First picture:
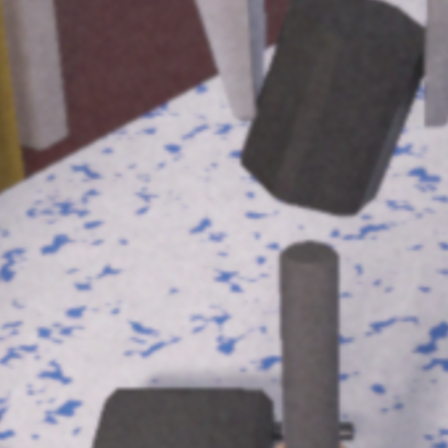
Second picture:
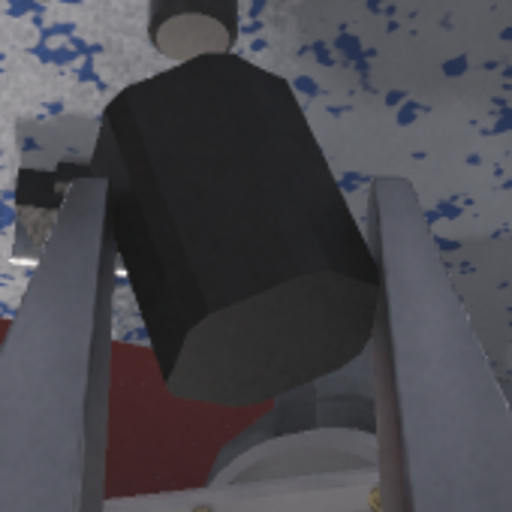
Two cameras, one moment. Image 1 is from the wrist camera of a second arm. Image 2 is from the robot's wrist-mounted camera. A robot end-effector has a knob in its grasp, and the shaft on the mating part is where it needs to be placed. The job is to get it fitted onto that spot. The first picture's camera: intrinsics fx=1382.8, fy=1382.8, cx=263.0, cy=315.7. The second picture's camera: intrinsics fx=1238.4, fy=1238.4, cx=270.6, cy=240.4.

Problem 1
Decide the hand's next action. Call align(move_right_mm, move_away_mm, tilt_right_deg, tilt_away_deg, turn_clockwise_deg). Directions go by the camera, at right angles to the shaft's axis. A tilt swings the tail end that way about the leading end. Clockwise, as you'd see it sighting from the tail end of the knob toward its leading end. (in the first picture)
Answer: align(0.0, -0.1, -19, 3, 0)
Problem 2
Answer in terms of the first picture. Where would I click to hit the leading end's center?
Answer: (307, 179)
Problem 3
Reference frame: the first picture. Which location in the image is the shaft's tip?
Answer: (308, 251)
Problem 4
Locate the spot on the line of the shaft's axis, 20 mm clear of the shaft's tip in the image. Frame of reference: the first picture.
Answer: (306, 116)
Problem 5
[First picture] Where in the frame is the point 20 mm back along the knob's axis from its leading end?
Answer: (355, 45)
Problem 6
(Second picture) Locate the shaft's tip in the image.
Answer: (193, 39)
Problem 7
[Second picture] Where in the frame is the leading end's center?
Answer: (190, 127)
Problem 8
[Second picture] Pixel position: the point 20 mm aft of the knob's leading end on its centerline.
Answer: (264, 306)
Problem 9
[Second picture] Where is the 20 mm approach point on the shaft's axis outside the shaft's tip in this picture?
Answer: (188, 209)
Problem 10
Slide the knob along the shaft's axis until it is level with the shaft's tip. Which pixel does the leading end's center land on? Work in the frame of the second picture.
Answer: (192, 38)
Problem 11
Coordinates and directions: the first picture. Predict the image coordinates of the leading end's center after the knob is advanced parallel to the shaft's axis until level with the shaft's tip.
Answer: (308, 251)
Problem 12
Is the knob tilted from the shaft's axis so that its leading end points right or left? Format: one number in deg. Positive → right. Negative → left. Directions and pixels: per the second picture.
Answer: -18.8
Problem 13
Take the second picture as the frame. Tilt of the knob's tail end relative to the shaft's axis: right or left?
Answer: Right
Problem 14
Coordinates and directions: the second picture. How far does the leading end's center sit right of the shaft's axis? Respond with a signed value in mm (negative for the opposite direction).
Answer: 0
